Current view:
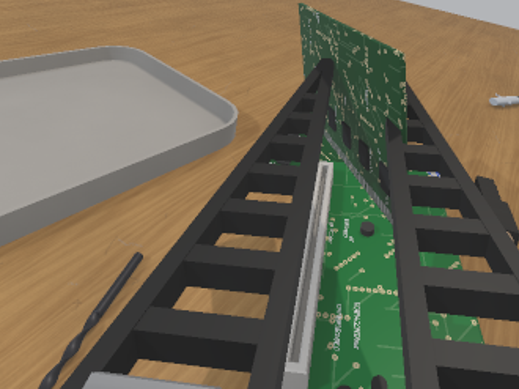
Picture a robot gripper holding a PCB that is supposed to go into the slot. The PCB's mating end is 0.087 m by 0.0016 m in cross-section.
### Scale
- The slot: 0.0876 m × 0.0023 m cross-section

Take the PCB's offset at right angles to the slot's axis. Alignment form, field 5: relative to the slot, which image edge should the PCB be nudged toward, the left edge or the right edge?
Left edge
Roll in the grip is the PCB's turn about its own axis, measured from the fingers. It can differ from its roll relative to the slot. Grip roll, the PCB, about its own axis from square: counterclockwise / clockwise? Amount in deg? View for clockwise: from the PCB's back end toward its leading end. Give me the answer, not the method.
26° counterclockwise
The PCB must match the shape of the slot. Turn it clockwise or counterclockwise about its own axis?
Clockwise
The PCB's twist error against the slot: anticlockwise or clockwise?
The twist error is anticlockwise.
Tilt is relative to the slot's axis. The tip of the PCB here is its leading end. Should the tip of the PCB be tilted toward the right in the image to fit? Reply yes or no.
no
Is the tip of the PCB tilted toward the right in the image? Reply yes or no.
yes
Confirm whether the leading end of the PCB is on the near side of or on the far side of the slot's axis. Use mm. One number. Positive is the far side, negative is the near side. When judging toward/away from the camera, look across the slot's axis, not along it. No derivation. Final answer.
+9.6
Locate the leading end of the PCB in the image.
(344, 160)
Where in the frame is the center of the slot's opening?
(314, 233)
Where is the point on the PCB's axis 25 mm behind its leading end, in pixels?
(341, 98)
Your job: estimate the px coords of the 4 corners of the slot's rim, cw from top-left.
(322, 165), (327, 166), (299, 354), (290, 353)
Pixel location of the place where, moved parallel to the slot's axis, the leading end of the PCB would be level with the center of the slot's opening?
(342, 216)
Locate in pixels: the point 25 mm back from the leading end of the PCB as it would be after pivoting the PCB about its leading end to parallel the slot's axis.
(347, 98)
